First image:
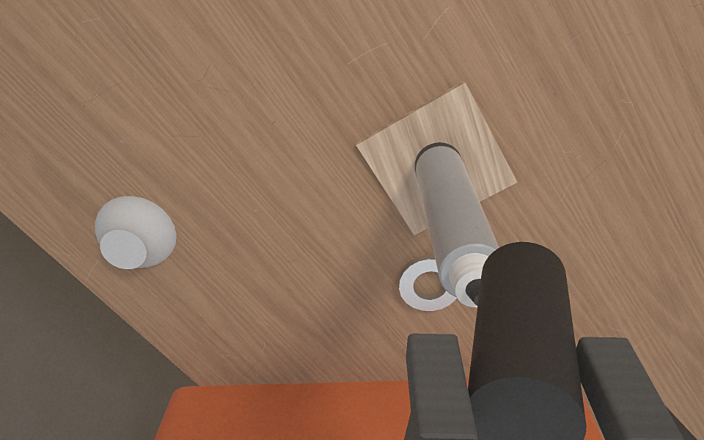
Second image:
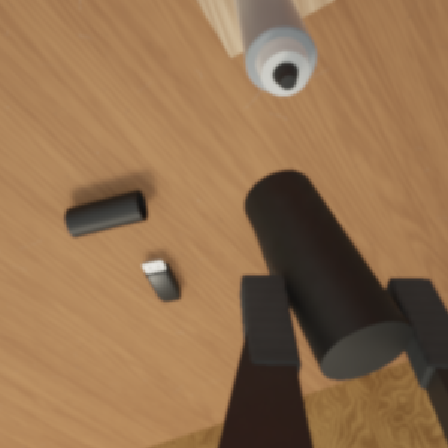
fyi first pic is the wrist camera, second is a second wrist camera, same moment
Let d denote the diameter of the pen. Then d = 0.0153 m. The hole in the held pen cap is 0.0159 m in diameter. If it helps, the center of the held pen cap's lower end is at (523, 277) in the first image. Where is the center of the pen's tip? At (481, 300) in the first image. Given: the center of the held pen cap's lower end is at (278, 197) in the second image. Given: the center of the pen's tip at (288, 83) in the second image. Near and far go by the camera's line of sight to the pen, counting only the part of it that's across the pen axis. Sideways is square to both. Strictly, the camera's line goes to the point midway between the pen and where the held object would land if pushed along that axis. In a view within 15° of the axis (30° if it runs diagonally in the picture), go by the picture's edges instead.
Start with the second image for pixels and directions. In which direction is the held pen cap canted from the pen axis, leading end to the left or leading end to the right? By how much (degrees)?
left, 13°
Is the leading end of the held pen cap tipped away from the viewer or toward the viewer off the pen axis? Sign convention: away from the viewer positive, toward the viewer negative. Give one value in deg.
-6
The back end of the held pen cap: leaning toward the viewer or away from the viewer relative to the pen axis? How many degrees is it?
away, 6°
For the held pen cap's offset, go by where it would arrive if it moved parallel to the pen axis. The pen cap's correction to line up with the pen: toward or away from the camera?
Toward
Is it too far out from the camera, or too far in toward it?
Too far out from the camera, 21.0 mm.
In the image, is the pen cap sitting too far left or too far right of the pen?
Left
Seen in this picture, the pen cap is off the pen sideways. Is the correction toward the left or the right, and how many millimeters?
Toward the right, 10.1 mm
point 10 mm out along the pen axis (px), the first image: (488, 321)
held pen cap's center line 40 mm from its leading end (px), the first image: (523, 393)
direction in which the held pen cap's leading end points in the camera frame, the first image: [0.26, -0.43, 0.86]
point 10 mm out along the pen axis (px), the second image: (293, 100)
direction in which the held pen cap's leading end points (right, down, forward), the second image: [-0.24, -0.61, 0.76]
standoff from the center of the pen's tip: 22.0 mm
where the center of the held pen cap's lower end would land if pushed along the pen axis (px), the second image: (268, 152)
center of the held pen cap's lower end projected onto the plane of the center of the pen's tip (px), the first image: (502, 232)
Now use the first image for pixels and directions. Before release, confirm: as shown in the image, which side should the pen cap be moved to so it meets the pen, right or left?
Left
